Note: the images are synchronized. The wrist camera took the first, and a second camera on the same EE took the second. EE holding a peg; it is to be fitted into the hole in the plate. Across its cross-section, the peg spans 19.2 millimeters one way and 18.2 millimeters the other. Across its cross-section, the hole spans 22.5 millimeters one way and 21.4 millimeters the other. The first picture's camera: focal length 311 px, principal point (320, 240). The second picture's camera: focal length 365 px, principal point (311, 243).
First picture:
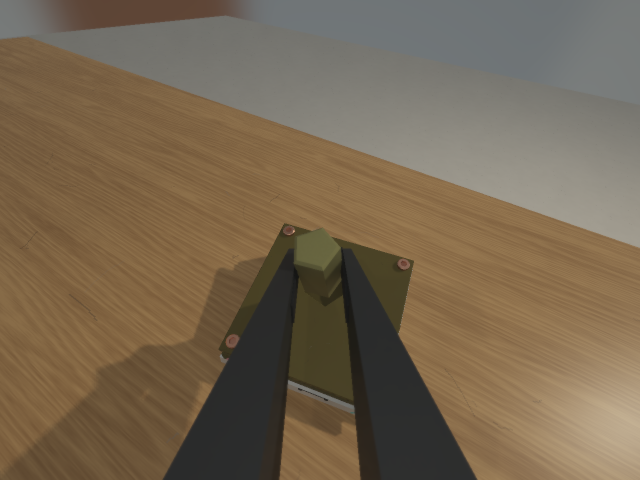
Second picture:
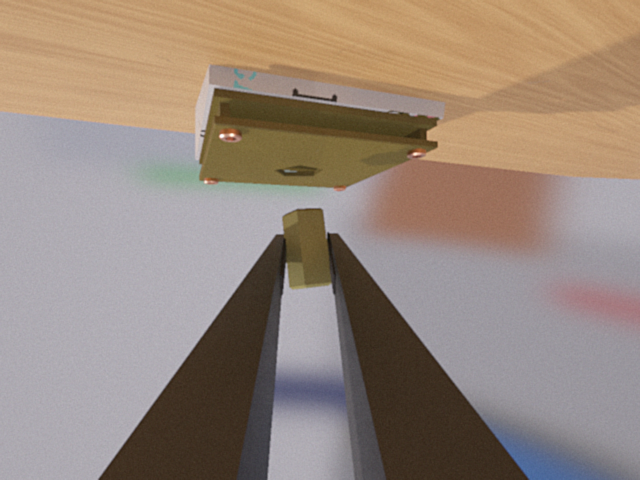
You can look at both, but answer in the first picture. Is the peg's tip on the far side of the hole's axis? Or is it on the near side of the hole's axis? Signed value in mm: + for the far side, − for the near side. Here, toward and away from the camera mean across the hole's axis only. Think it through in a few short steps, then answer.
The first picture: tip at (322, 279), hole at (325, 285)
The second picture: tip at (304, 212), hole at (299, 172)
Let g be the gap along the axis, d the offset away from the first picture's camera, and s the offset to the right in the first picture
s ≈ -1.6 mm
In the first picture it looks 2.8 mm out along the axis: 0.43 g + 0.9 d + 0.01 s = 2.8
In the second picture it looks 17.4 mm out along the axis: 0.97 g + 0.23 d = 17.4
Solving: g = 19.4 mm, d = -6.1 mm
So: -6.1
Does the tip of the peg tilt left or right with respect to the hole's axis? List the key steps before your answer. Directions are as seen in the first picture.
Tip at (322, 279)
30 mm back along its center line: (315, 251)
If it were straight, that would be at (322, 245)
The difference has a component of 7.0 px left
At about 2.52 px/mm, that's 7.0 / 2.52 = 2.8 mm
Its back end leans asin(2.8 / 30) = 5° that way, so its tip points right
So: right
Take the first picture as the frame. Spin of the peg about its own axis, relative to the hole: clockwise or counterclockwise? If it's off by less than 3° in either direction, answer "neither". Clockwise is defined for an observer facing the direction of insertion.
counterclockwise
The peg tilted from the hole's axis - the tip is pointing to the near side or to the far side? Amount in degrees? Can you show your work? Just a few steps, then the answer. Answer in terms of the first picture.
If it were straight, the peg would be seen about 27° from end-on
It's seen about 22° from end-on
Its back end leans 27 - 22 = 5° to the near side, so its tip points to the far side
So: far side, 5°
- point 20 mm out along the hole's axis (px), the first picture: (325, 267)
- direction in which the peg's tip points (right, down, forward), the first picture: [0.09, 0.48, 0.87]
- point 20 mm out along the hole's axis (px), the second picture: (300, 215)
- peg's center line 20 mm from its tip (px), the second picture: (309, 256)
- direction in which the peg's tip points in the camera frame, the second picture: [-0.11, -0.99, 0.13]
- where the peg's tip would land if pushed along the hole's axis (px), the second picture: (303, 168)
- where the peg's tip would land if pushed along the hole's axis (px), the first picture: (322, 296)
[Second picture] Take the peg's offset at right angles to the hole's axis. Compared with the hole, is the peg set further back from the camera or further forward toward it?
Further forward
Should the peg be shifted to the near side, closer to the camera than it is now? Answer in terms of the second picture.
No
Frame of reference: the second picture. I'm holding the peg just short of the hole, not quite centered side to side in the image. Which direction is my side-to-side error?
Rightward.
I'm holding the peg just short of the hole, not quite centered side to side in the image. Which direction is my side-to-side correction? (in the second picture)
Leftward.
